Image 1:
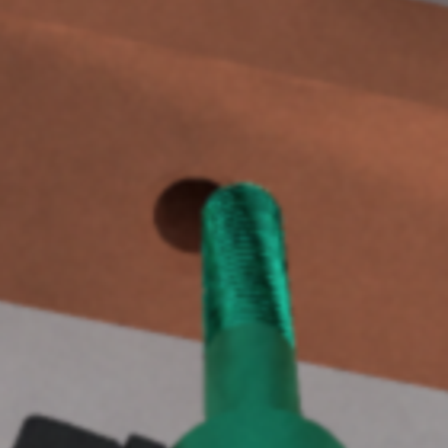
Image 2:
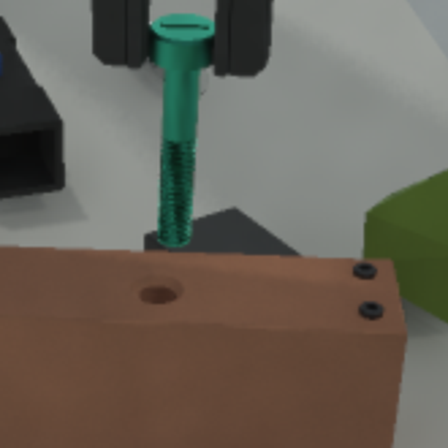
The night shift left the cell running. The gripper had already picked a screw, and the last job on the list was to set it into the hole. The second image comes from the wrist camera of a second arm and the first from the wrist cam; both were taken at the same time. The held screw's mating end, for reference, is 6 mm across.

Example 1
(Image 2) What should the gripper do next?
Tilt the screw's back end 3° to the far side, pivoting on its tip. Move the screw 3 mm left and 4 mm to the near side. Then slide it straight in.
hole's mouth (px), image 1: (195, 222)
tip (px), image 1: (242, 217)
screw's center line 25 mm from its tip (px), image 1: (252, 400)
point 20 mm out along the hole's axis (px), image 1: (193, 340)
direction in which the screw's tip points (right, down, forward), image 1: [-0.01, -0.46, 0.89]
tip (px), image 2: (173, 238)
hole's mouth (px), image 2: (157, 289)
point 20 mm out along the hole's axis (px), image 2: (159, 187)
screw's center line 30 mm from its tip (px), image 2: (181, 82)
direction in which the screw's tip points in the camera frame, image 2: [0.00, 0.83, 0.56]
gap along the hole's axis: 8 mm
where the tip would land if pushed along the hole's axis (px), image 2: (172, 276)
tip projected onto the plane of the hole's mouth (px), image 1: (240, 177)

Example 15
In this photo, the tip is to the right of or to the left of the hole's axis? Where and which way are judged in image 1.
right

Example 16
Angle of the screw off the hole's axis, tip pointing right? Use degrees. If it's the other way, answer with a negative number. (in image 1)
0

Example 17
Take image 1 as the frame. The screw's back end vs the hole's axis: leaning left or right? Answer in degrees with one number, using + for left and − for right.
0
